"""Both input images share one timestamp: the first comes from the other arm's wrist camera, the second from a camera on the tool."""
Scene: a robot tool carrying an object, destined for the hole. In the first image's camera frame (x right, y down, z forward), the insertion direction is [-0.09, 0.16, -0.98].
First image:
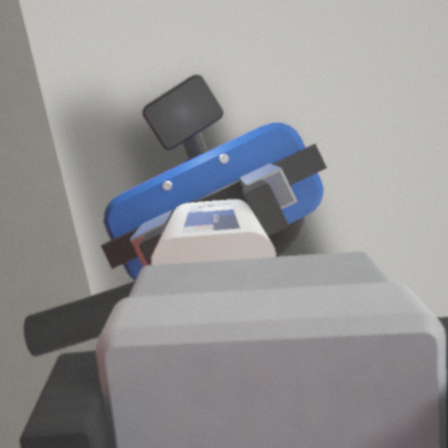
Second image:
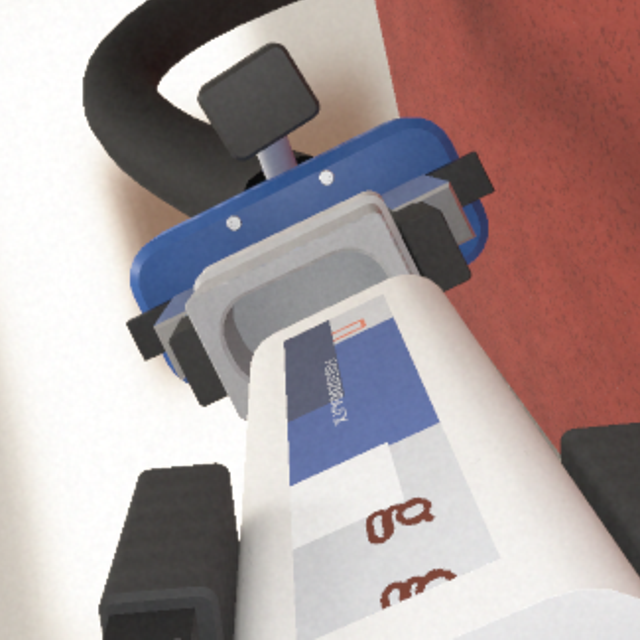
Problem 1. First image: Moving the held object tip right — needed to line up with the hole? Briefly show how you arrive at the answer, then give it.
Tip at (213, 265), hole at (257, 324)
Gap along the axis ≈ 33.0 mm
Pushed straight in, it lands at (210, 327)
Its miss has a component of 47.2 px left
Scale that way ≈ 4.85 px/mm
Offset = 47.2 / 4.85 = 9.7 mm
Final answer: Yes
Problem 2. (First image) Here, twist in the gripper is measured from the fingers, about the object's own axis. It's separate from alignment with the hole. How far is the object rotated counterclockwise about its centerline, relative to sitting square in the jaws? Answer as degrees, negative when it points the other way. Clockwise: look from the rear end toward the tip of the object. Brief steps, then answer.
Across its tip, its midline runs from (152, 270) to (276, 261)
Square in the fingers, that would run from (158, 291) to (270, 239)
So it's rolled about 21° counterclockwise
Final answer: 21
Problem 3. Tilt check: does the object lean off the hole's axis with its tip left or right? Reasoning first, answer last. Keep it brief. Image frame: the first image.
Tip at (213, 265)
50 mm back along its center line: (212, 230)
If it were straight, that would be at (216, 215)
The difference has a component of 4.9 px left
At about 2.58 px/mm, that's 4.9 / 2.58 = 1.9 mm
Its rear end leans asin(1.9 / 50) = 2° that way, so its tip points right
Final answer: Right
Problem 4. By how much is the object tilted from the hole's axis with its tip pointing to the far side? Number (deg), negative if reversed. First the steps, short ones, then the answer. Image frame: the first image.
Tip at (213, 265)
50 mm back along its center line: (212, 230)
If it were straight, that would be at (216, 215)
The difference has a component of 15.1 px to the far side
At about 2.48 px/mm, that's 15.1 / 2.48 = 6.1 mm
Its rear end leans asin(6.1 / 50) = 7° that way, so its tip points to the near side
Final answer: -7
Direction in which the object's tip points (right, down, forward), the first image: [-0.05, 0.04, -1.00]
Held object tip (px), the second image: (354, 352)
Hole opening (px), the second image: (309, 319)
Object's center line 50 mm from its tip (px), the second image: (411, 564)
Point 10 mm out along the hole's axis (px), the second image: (306, 333)
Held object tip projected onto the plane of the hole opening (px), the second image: (351, 300)
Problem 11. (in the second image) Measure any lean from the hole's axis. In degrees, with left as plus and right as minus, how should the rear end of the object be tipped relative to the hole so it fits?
+6°
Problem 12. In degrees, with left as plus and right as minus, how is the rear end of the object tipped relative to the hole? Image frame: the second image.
-6°
